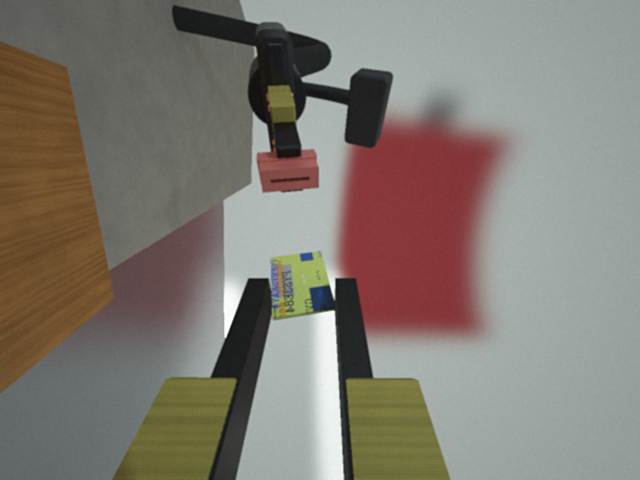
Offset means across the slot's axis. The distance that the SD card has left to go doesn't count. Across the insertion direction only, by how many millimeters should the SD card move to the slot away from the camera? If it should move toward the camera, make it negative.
-11.4 mm
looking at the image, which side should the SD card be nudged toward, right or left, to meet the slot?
right
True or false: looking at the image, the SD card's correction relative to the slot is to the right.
True
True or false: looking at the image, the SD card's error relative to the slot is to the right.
False
